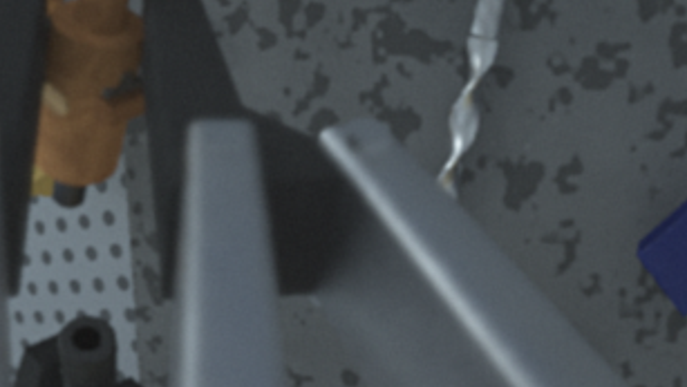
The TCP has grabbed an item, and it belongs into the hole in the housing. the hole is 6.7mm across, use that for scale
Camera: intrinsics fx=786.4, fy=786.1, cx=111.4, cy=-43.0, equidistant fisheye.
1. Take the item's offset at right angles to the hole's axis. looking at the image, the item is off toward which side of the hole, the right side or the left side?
the left side
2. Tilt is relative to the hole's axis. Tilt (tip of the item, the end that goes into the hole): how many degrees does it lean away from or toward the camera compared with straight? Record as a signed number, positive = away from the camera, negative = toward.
-4°
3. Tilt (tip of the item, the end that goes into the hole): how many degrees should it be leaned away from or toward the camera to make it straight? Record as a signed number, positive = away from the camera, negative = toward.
4°
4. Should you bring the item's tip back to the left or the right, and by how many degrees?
The right, 11°
